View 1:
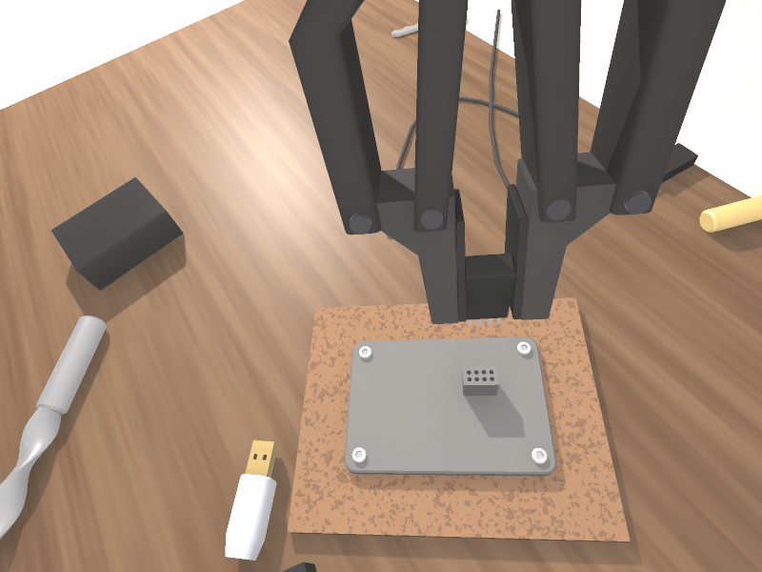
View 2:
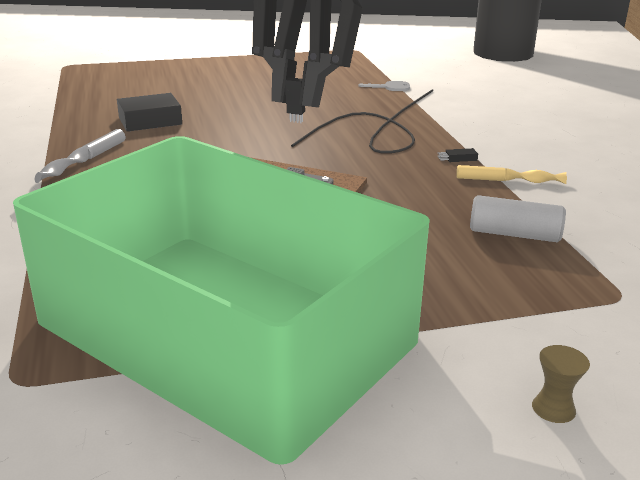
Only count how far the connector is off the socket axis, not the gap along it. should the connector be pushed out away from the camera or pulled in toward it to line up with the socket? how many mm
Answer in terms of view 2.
pulled in toward the camera, 3.2 mm
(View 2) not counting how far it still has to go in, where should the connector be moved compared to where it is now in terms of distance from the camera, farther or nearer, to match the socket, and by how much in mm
nearer, 3.2 mm
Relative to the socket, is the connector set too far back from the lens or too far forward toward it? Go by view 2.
Too far back from the lens, 3.2 mm.
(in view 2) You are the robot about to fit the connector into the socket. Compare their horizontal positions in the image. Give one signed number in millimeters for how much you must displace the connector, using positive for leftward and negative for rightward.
+1.2 mm
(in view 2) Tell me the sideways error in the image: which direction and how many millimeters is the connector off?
Right, 1.2 mm
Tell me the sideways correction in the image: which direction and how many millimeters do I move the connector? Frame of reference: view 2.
Left, 1.2 mm
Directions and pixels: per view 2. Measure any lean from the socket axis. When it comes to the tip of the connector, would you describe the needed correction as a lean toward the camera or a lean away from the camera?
Toward
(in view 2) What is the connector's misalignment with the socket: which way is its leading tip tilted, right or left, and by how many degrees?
Right, 2 degrees
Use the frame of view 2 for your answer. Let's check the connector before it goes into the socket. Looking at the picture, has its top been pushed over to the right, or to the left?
Left
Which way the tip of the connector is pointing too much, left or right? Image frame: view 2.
It points too much to the right.
